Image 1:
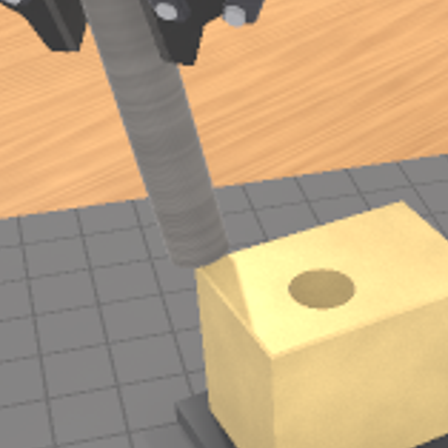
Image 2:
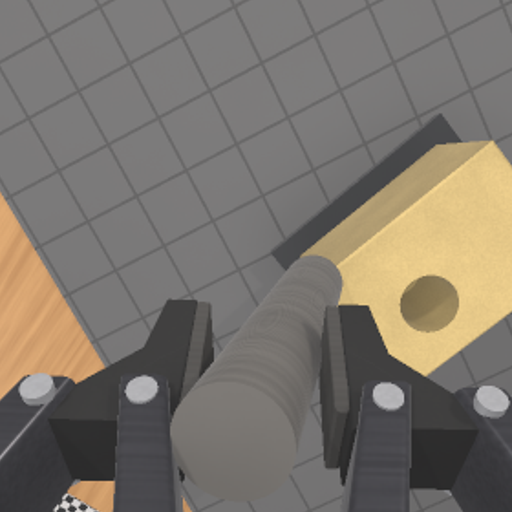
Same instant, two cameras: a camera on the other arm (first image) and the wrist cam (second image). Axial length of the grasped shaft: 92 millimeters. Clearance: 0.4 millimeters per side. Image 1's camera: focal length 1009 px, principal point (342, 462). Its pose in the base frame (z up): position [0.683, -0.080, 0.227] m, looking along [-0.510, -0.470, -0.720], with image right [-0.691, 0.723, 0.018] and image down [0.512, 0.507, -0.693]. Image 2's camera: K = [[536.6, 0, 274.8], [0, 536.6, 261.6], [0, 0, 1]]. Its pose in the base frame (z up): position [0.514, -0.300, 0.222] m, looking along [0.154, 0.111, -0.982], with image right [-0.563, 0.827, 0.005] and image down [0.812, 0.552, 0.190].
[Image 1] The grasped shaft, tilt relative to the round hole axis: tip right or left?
Right
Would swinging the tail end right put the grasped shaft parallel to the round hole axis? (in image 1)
Yes
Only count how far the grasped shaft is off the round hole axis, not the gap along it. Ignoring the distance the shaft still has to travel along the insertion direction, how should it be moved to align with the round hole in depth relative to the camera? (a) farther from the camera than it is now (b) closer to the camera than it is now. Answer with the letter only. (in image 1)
b
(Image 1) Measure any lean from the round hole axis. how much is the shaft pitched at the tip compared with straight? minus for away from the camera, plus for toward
+2.6°
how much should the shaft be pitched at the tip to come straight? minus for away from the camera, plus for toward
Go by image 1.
-2.6°
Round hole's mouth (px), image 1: (322, 288)
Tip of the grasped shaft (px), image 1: (199, 250)
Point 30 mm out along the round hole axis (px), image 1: (322, 190)
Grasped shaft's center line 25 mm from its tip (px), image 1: (173, 169)
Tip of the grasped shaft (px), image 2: (313, 283)
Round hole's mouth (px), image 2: (429, 304)
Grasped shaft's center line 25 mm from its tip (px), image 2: (302, 305)
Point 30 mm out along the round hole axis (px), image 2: (463, 335)
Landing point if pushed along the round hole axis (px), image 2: (312, 281)
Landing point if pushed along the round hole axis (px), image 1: (200, 258)
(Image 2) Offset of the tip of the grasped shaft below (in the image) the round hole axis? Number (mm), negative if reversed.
-7.2
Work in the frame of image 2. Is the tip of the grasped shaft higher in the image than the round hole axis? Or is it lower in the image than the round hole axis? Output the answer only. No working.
Higher
